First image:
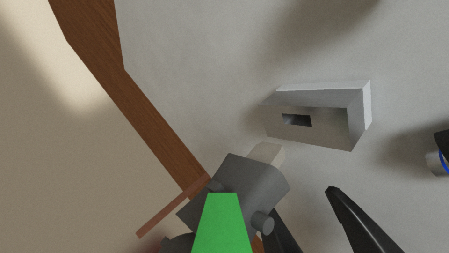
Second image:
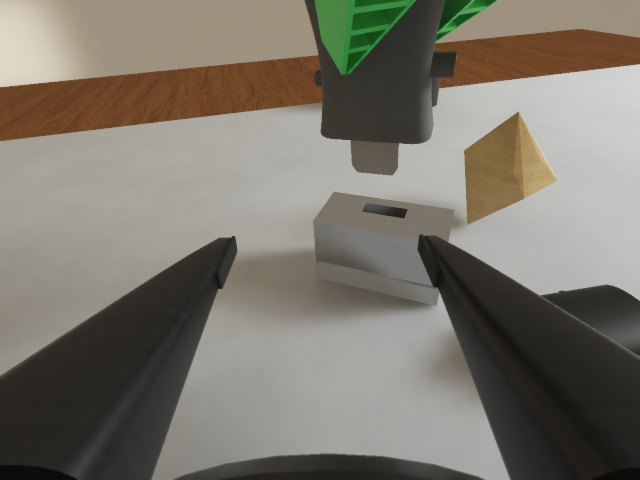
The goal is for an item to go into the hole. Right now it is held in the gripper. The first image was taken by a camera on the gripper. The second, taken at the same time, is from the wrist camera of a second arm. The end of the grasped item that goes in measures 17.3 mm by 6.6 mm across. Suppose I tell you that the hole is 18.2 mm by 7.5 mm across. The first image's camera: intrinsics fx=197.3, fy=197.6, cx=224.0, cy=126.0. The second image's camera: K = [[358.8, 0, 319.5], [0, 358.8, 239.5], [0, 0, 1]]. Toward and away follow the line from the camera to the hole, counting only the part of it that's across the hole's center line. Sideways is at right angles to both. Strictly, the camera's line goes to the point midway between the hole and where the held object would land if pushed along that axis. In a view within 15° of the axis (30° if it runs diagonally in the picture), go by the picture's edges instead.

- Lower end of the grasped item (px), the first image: (273, 146)
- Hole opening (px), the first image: (296, 119)
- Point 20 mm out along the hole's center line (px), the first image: (277, 138)
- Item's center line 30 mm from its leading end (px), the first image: (242, 188)
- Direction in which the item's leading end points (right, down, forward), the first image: [0.63, -0.65, 0.43]
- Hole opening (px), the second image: (384, 210)
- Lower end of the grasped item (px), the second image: (376, 170)
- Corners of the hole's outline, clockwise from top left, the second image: (366, 202), (407, 209), (404, 218), (362, 211)
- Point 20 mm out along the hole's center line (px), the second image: (387, 167)
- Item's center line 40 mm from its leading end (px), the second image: (375, 62)
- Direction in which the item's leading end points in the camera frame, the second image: [0.12, 0.69, 0.72]
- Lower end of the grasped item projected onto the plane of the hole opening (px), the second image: (374, 215)
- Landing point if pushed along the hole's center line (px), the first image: (292, 126)
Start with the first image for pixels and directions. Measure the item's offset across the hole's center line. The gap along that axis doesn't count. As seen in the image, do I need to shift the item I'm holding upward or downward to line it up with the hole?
upward
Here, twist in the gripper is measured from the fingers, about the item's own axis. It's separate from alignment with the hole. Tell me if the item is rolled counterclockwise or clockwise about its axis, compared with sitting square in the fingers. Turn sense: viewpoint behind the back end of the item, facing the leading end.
Counterclockwise
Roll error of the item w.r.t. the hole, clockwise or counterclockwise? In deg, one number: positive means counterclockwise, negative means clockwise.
3.0
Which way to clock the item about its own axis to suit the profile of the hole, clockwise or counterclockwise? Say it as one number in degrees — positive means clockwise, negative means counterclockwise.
3.0
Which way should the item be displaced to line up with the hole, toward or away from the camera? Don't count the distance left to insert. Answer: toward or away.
toward
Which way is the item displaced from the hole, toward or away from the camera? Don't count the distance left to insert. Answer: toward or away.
away
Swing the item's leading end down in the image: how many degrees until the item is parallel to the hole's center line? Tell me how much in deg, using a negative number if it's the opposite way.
6.9
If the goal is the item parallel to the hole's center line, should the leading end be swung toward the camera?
No
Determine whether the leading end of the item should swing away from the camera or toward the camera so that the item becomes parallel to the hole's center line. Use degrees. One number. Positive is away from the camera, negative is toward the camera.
6.8
